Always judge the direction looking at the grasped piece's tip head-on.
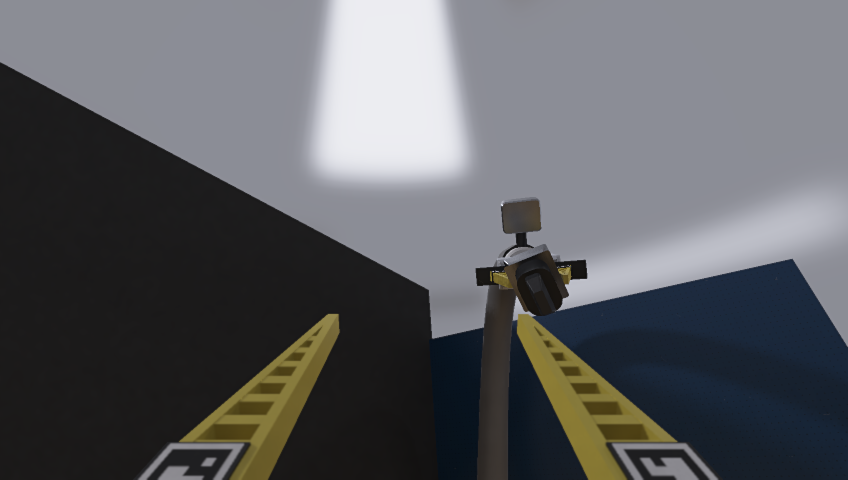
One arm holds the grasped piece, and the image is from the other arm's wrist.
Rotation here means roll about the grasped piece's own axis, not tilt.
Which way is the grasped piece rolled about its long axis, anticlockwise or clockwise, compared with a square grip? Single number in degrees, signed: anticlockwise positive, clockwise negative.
19.2
